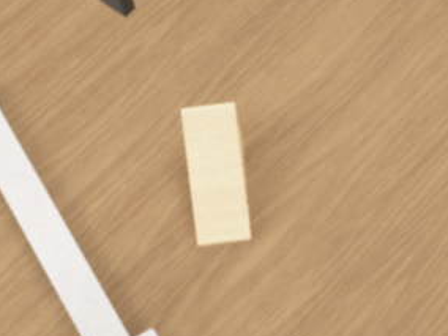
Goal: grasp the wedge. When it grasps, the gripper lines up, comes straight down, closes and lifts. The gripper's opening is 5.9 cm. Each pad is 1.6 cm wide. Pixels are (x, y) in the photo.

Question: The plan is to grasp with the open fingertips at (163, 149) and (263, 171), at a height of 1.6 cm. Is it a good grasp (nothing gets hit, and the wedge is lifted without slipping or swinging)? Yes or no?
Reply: Yes
